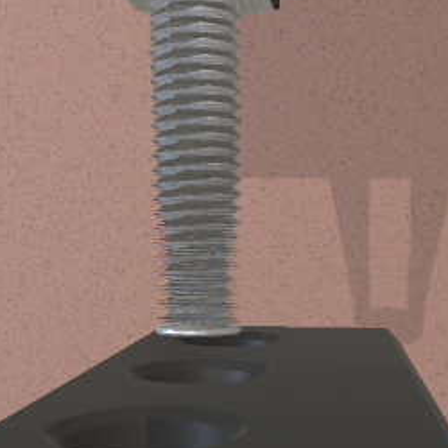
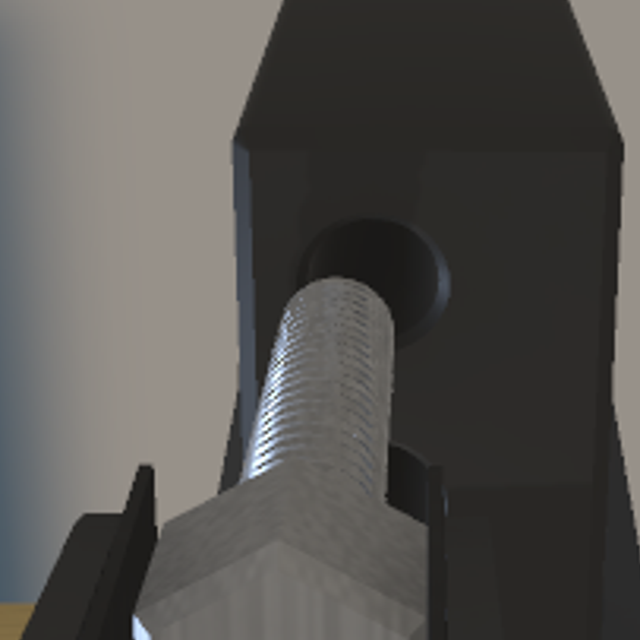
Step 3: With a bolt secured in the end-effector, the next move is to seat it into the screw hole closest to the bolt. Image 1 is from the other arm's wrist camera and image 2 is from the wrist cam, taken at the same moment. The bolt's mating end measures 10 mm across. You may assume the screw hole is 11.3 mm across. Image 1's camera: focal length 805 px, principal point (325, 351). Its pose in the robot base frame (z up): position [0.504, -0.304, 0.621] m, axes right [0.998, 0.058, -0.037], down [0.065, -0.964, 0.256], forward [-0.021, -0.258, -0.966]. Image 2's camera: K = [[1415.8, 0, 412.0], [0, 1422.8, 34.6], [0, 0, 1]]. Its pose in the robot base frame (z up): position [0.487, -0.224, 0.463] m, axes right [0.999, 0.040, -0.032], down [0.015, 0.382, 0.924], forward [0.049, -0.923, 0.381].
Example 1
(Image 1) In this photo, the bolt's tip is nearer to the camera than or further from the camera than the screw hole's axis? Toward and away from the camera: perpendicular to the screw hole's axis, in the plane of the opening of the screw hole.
Nearer
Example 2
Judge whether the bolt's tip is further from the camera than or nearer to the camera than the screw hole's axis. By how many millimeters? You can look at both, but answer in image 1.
Nearer, 3.2 mm
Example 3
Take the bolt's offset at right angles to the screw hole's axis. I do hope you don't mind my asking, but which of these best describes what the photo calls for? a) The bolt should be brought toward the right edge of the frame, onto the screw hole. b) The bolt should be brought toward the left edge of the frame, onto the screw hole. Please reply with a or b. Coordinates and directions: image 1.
a
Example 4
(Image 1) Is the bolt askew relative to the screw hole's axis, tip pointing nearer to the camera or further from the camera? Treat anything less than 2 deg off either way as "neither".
Nearer
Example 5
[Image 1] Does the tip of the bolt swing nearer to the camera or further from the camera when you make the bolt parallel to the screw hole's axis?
Further
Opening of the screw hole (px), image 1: (229, 338)
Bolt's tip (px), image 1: (198, 333)
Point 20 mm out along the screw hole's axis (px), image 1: (228, 165)
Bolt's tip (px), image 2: (337, 329)
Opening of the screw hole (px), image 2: (373, 284)
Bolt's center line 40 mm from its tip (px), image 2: (291, 625)
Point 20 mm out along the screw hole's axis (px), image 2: (363, 410)
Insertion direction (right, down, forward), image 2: [0.01, -0.28, 0.96]
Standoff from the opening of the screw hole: 1.1 mm
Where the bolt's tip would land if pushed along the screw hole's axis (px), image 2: (338, 323)
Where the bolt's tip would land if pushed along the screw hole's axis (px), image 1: (199, 342)
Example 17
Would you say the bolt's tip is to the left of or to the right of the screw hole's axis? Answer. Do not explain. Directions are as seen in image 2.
Left
